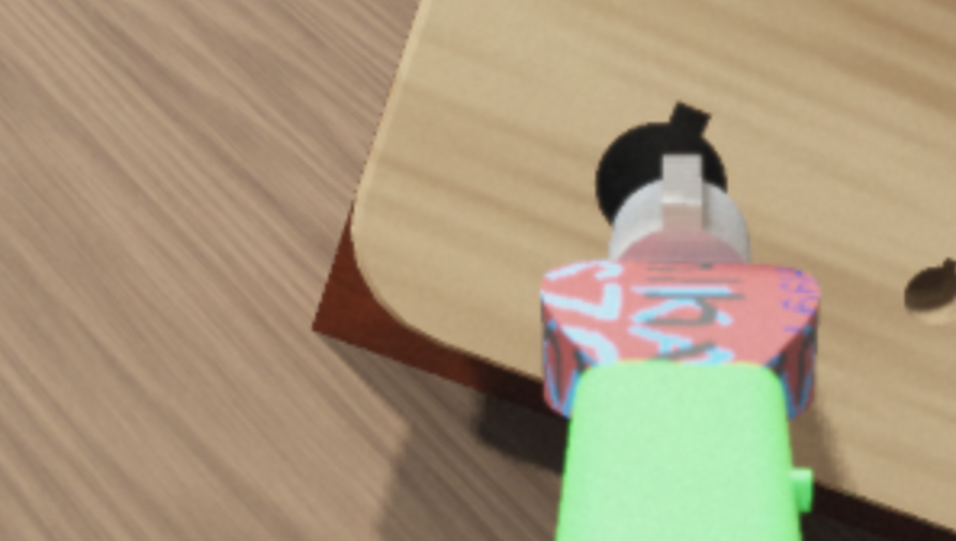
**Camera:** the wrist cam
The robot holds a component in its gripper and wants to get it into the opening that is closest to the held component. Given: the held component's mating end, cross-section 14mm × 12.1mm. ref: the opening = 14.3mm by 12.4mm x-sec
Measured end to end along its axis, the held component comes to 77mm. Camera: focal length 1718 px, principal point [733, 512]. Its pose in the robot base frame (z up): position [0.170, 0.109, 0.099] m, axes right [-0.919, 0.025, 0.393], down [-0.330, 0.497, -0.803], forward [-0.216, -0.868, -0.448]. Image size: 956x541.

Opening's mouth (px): [661, 186]
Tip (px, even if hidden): [680, 242]
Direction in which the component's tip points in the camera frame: [-0.03, -0.50, 0.87]
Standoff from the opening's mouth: 12.8 mm
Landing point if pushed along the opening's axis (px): [680, 193]
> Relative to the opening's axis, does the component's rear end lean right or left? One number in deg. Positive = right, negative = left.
0.0
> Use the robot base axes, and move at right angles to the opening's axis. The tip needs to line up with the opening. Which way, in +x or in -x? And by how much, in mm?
+x, 1.9 mm
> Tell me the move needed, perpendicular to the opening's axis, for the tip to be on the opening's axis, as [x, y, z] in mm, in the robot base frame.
[1.9, 0.0, -0.1]
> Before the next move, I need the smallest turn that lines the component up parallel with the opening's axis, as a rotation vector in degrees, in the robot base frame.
[0, 0, 0]
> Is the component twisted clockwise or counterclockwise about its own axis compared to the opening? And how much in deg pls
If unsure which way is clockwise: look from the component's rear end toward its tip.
Counterclockwise, 21.6°
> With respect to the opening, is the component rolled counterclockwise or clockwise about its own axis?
Counterclockwise
